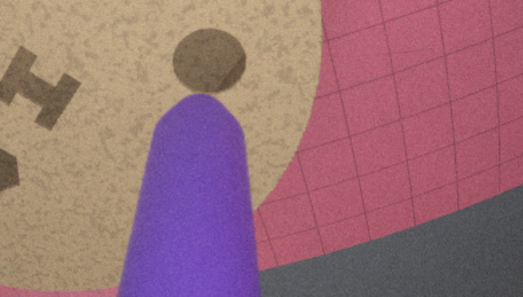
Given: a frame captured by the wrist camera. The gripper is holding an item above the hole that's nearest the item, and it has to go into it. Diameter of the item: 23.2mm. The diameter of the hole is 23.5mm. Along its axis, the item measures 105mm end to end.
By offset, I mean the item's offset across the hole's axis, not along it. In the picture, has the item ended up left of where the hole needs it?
Yes
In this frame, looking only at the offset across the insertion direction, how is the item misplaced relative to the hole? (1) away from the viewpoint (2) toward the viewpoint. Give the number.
1
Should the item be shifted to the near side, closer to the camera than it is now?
Yes
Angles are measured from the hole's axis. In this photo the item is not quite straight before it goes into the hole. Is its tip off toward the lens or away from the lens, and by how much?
Away from the lens, 5°
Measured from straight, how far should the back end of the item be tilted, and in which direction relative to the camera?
5°, away from the camera
